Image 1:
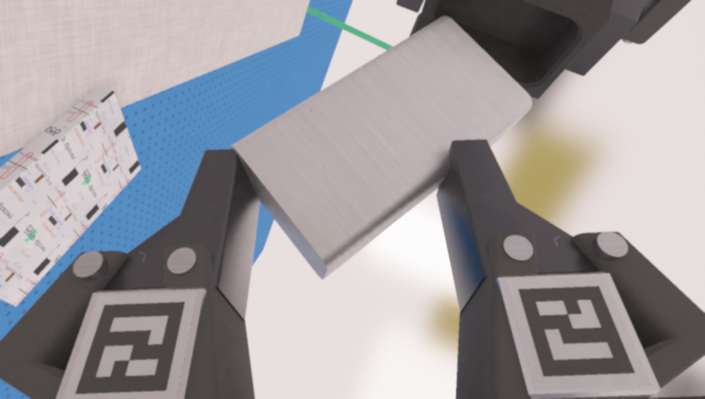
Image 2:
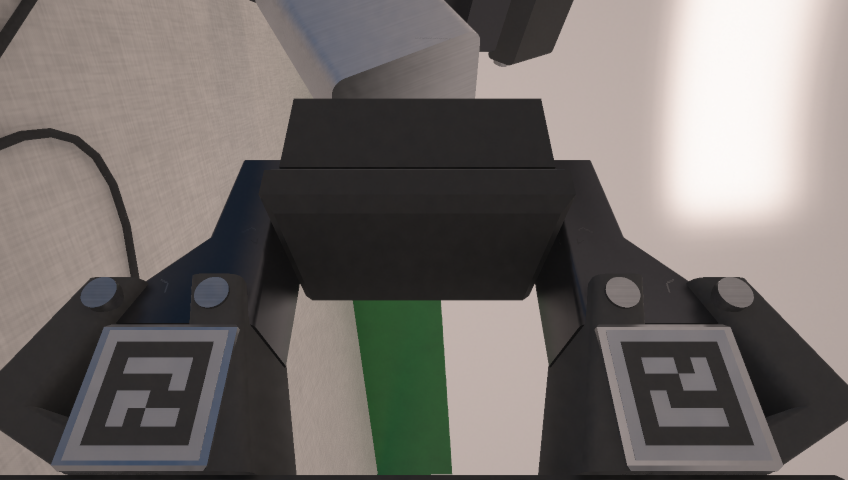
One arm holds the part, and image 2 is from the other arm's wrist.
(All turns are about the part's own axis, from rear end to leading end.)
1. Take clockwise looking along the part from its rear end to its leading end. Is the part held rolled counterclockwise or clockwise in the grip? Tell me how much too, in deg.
12° clockwise
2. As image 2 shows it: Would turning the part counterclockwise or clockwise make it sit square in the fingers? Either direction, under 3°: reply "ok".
Clockwise
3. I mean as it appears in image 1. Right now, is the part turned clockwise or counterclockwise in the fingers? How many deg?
12° clockwise
